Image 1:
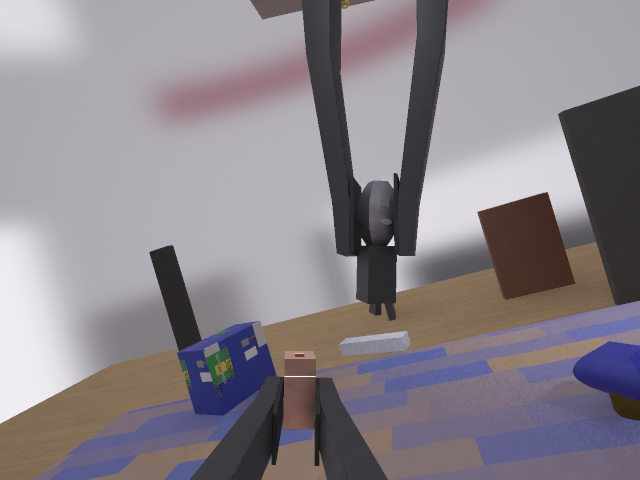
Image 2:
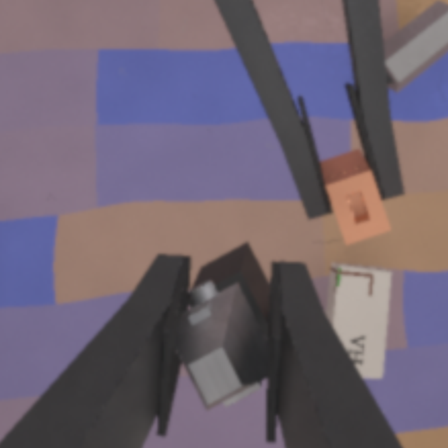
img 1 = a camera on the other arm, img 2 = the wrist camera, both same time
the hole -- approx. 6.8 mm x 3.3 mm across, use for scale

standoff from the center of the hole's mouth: 15.3 mm
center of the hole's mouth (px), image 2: (358, 207)
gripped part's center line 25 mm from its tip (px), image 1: (376, 248)
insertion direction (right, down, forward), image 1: [-0.02, 0.99, -0.10]
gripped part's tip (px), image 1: (375, 313)
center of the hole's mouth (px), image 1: (299, 354)
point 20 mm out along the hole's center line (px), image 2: (369, 236)
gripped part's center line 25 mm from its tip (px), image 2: (229, 314)

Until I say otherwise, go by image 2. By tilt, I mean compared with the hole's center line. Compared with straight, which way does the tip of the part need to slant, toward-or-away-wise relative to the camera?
Toward the camera

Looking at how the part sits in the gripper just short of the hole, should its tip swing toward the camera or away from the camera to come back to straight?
Its tip should swing 5° toward the camera.

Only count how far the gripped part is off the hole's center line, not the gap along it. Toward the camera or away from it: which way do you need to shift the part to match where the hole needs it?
Toward

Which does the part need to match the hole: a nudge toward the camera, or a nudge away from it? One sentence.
It needs a nudge toward the camera.

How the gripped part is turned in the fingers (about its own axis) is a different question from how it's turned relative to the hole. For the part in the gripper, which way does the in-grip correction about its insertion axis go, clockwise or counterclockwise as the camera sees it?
clockwise
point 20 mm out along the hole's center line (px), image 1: (300, 300)
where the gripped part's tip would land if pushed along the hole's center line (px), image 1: (375, 354)

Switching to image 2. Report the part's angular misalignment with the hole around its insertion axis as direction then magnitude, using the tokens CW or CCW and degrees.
CCW 10
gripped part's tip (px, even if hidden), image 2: (239, 274)
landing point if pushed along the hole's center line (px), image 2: (242, 249)

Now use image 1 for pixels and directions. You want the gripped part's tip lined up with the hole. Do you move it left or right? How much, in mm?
28.4 mm left

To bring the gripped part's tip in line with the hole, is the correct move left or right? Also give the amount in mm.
28.4 mm left

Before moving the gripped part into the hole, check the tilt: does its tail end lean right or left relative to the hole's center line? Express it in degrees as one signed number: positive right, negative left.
1
